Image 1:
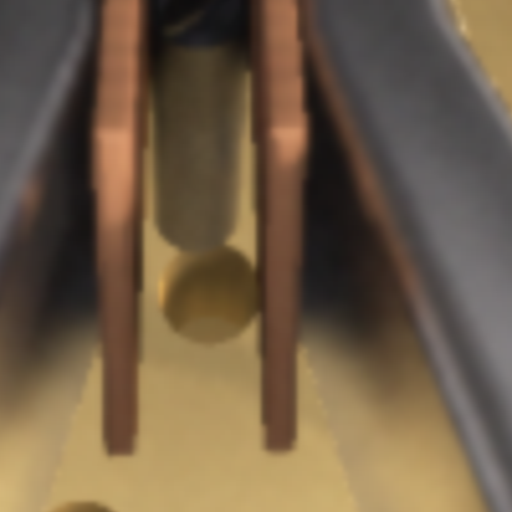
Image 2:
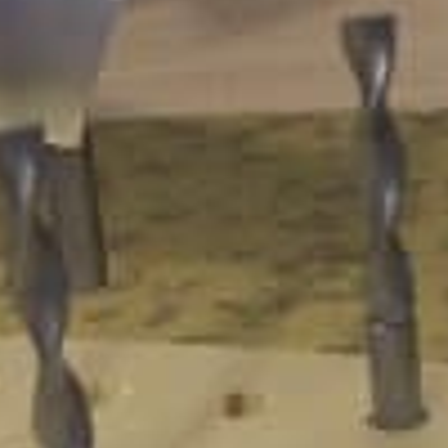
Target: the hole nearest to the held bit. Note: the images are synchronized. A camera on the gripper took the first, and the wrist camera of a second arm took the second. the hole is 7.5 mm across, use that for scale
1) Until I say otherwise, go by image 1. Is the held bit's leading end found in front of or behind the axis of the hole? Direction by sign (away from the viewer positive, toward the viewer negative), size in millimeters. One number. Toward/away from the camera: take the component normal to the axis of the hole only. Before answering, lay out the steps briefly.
Image 1: bottom at (196, 213), hole at (209, 292)
Image 2: bottom at (84, 289), hole at (98, 394)
Let g be the gap along the axis, d the offset away from image 1's camera, and s the offset to the right in image 1
s ≈ -1.0 mm
In image 1 it looks 4.9 mm out along the axis: 0.34 g + 0.94 d + 0.01 s = 4.9
In image 2 it looks 13.0 mm out along the axis: 0.92 g - 0.04 d - 0.4 s = 13.0
Solving: g = 13.7 mm, d = 0.3 mm
Answer: 0.3
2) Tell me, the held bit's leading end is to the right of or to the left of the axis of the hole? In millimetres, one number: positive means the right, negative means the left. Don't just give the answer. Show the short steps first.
Bottom at (196, 213), hole at (209, 292)
Gap along the axis ≈ 13.8 mm
Pushed straight in, it lands at (196, 288)
Its miss has a component of 13.4 px to the left
Scale that way ≈ 13.62 px/mm
Offset = 13.4 / 13.62 = 1.0 mm
Answer: -1.0
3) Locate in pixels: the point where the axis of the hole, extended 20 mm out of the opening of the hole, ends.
(211, 179)
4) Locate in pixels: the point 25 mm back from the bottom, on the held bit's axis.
(199, 27)
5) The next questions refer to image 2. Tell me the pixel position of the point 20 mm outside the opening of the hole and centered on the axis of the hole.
(74, 245)
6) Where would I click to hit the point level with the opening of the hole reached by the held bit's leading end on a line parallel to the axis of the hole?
(101, 390)
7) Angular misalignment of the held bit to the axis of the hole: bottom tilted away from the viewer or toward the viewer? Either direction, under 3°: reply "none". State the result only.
none
